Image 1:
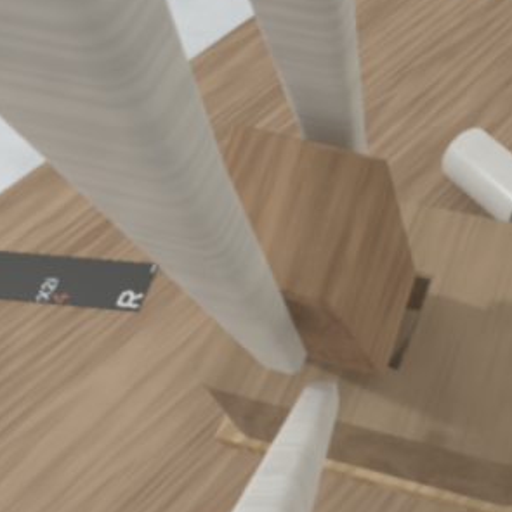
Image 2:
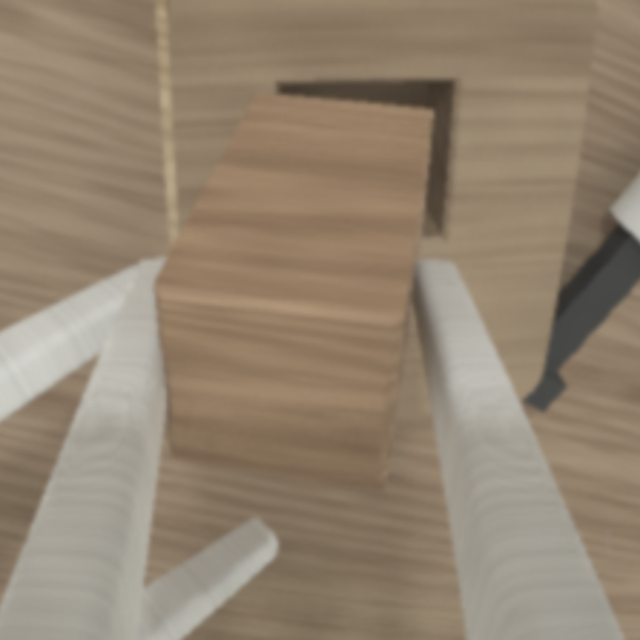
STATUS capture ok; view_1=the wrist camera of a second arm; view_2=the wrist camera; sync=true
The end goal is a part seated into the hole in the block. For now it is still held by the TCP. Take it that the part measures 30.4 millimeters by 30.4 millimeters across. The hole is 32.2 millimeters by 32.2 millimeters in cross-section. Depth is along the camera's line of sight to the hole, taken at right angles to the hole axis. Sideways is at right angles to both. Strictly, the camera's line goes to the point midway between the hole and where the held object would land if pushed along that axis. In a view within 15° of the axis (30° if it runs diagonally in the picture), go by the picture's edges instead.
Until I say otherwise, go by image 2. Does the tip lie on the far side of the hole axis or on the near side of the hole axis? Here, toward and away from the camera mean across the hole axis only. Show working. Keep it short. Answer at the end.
Image 2: tip at (341, 175), hole at (367, 166)
Image 1: tip at (347, 312), hole at (361, 308)
Let g be the gap along the axis, d the offset away from image 2's camera, and s the offset to the right in image 2
s ≈ -4.9 mm
In image 2 it looks -0.5 mm out along the axis: 0.44 g + 0.9 d + 0.03 s = -0.5
In image 1 it looks -0.1 mm out along the axis: 0.61 g - 0.11 d + 0.78 s = -0.1
Solving: g = 5.5 mm, d = -3.1 mm
Answer: near side
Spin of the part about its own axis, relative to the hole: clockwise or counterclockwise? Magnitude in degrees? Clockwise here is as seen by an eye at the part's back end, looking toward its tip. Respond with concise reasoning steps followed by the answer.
Across its tip, its midline runs from (265, 168) to (419, 184)
Matched to the hole, that would run from (265, 168) to (419, 183)
So it's rolled about 0°
Answer: 0 deg
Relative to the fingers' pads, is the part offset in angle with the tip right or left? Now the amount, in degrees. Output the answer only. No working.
11 deg right
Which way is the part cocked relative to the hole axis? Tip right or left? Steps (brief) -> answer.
Tip at (341, 175)
50 mm back along its center line: (288, 353)
If it were straight, that would be at (405, 331)
The difference has a component of 116.8 px left
At about 7.48 px/mm, that's 116.8 / 7.48 = 15.6 mm
Its back end leans asin(15.6 / 50) = 18° that way, so its tip points right
Answer: right
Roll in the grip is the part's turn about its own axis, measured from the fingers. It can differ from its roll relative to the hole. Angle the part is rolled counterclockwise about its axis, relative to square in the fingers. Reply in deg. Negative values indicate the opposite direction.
0
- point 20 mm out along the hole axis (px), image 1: (348, 262)
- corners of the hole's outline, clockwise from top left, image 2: (280, 86), (456, 82), (443, 239), (280, 247)
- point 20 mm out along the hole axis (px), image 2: (390, 214)
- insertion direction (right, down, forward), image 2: [-0.09, -0.51, 0.85]
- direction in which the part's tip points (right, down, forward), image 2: [0.22, -0.57, 0.79]
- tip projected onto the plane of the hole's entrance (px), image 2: (336, 163)
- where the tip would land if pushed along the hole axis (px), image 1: (351, 323)
